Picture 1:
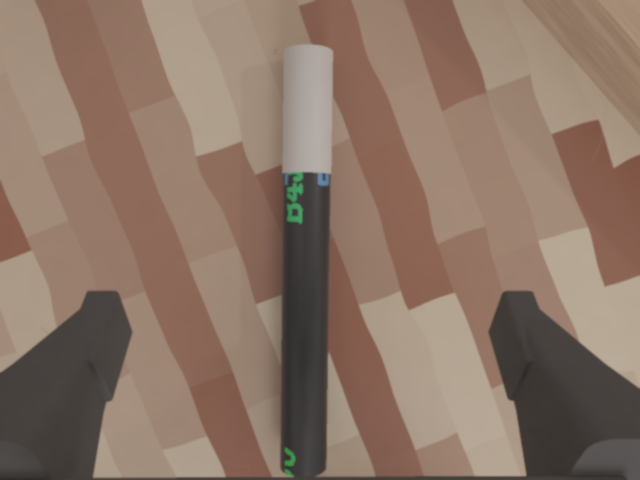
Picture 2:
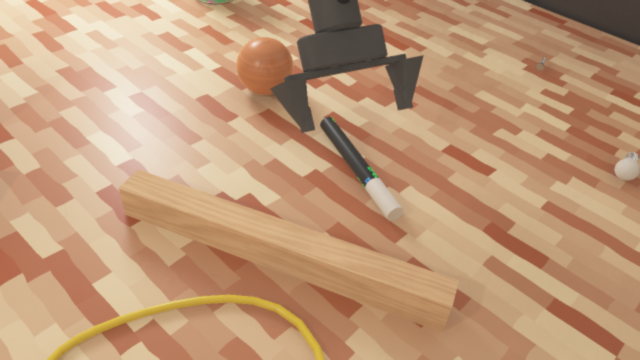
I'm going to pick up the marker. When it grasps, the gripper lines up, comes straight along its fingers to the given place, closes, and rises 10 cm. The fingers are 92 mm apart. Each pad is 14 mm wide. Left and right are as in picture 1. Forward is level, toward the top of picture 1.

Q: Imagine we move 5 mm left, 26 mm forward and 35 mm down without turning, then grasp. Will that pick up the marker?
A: No.

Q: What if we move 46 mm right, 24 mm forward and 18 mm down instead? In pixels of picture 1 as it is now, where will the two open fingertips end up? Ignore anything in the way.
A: [310, 215] and [634, 216]

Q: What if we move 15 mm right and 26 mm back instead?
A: [187, 415] and [550, 414]

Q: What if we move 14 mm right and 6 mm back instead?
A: [182, 333] and [547, 333]

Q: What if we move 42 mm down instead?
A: [170, 287] and [451, 288]

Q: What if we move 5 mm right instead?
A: [145, 311] and [513, 311]

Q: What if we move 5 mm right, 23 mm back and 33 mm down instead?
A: [180, 366] and [474, 366]
